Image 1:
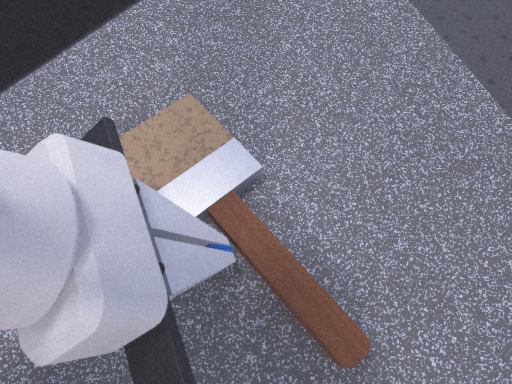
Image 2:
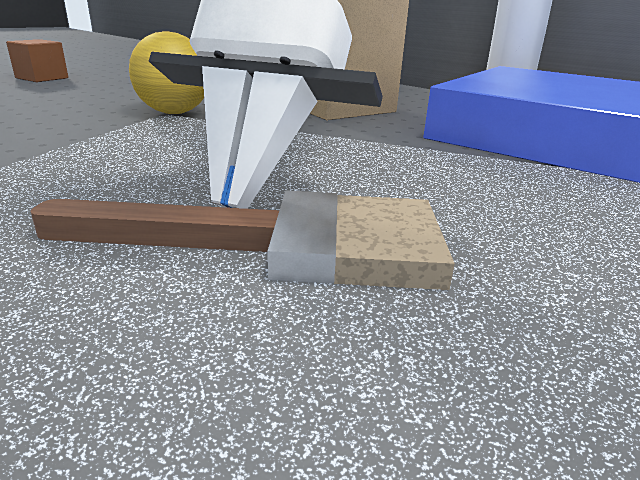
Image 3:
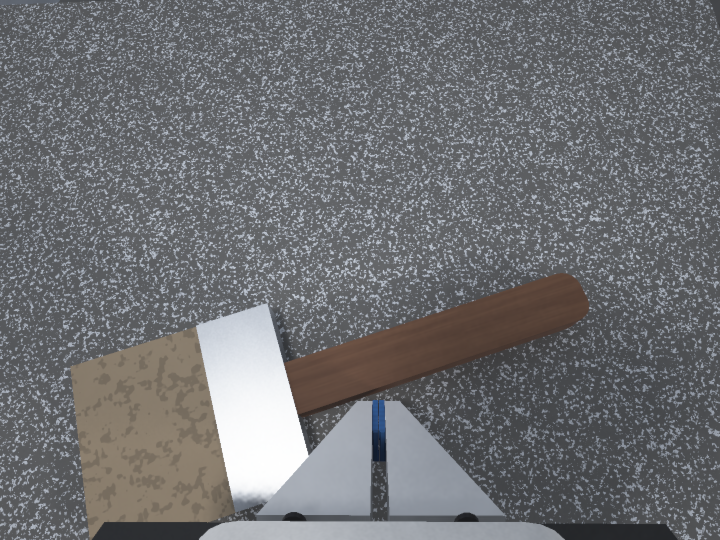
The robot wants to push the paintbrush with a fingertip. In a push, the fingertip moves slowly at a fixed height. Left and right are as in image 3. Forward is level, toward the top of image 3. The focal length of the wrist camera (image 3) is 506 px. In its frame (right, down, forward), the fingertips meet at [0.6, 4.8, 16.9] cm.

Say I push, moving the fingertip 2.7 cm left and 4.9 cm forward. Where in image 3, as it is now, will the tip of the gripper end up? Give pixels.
[303, 276]

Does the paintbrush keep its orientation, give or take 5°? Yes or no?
No

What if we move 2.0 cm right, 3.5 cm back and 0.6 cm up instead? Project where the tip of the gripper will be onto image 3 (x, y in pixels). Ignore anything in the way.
[447, 532]

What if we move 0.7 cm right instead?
[399, 413]

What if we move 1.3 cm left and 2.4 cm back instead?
[339, 491]

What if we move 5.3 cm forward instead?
[376, 265]
